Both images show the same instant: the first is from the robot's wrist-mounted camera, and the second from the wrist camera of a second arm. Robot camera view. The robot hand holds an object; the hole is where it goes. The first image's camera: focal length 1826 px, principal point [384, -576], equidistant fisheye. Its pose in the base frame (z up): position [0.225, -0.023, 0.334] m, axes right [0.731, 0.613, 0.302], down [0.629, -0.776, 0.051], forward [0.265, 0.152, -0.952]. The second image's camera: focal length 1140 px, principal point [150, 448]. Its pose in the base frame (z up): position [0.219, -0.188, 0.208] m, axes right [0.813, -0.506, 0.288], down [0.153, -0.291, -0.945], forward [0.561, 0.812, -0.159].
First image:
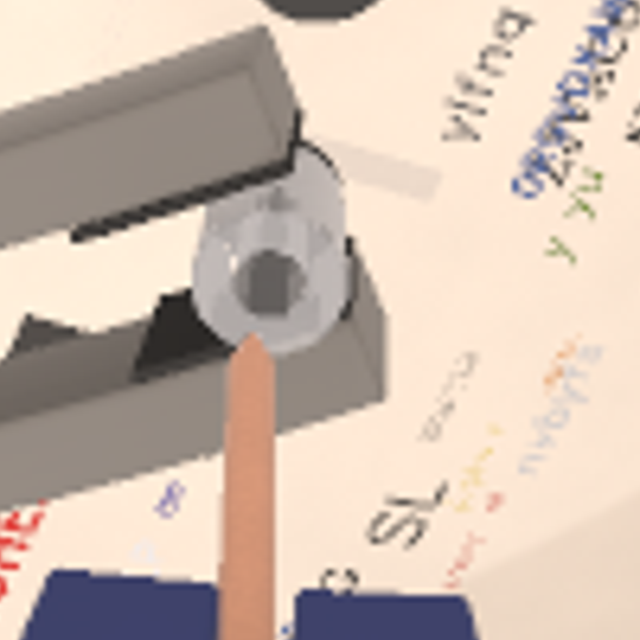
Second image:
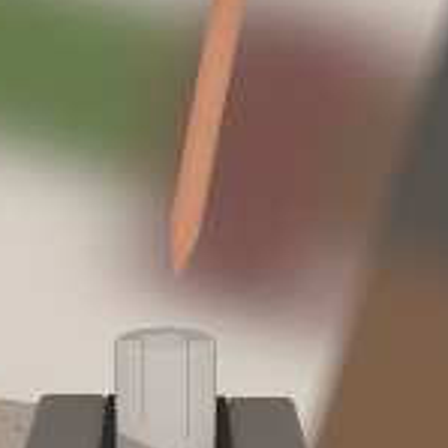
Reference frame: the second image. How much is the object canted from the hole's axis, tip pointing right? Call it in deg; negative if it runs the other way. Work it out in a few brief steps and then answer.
Tip at [175, 279]
30 mm back along its center line: [222, 32]
If it were straight, that would be at [175, 27]
The difference has a component of 46.6 px right
At about 8.56 px/mm, that's 46.6 / 8.56 = 5.4 mm
Its rear end leans asin(5.4 / 30) = 10° that way, so its tip points left
Answer: -10
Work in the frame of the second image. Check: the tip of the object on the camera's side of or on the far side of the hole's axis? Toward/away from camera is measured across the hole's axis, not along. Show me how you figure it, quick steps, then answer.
The second image: tip at [175, 279], hole at [165, 339]
The first image: tip at [252, 334], hole at [269, 284]
Let g be the gap along the axis, d the offset away from the second image's camera, and s the offset to the right in the second image
s ≈ 1.3 mm
In the second image it looks 7.6 mm out along the axis: 0.97 g + 0.25 d = 7.6
In the first image it looks -1.0 mm across the axis (right is positive): 0.9 d + 0.44 s = -1.0
Solving: g = 8.3 mm, d = -1.7 mm
Answer: camera's side
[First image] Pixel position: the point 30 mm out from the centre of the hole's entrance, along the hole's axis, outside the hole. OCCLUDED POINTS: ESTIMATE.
[258, 408]
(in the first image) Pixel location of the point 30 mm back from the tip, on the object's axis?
[247, 546]
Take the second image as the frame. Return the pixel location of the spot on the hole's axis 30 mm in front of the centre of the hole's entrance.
[164, 100]
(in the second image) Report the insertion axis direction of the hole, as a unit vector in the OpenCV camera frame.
[0.01, 0.94, 0.34]
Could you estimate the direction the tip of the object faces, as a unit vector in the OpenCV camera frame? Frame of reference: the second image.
[-0.17, 0.91, 0.38]
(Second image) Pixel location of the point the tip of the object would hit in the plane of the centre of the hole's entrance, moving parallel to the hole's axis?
[174, 342]
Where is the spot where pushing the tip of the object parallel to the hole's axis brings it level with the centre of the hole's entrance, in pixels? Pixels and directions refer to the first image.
[255, 303]
